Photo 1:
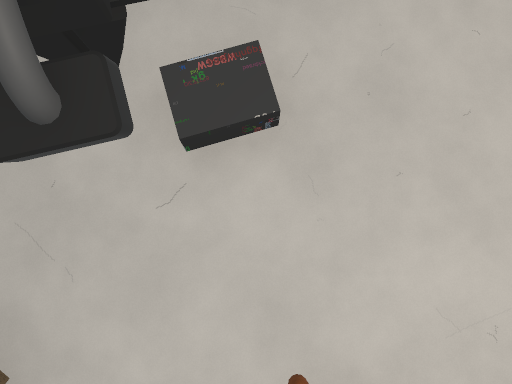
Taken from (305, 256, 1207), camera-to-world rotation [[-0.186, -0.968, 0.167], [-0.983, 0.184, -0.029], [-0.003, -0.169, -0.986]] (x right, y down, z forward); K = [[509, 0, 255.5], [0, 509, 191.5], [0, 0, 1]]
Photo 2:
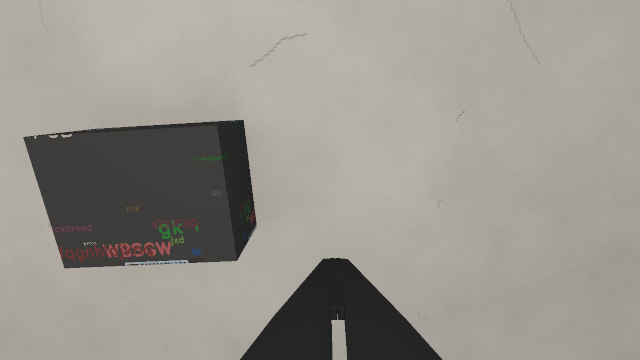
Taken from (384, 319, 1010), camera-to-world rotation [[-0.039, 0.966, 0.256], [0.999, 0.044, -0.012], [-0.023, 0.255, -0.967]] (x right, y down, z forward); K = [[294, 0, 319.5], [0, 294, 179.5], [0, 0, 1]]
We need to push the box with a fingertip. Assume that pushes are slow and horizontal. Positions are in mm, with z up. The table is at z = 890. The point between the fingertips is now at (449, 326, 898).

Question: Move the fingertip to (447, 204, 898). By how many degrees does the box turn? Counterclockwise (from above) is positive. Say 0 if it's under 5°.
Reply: 0
